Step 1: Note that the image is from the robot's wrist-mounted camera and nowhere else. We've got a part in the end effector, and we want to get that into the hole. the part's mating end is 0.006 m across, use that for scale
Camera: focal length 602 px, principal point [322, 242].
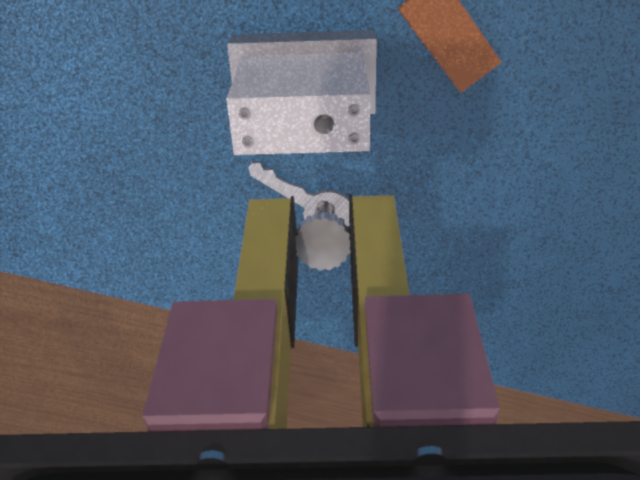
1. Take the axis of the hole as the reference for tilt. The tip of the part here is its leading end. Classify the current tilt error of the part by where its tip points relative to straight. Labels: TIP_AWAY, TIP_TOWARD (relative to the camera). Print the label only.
TIP_AWAY

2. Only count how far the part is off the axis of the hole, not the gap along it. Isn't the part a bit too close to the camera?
No
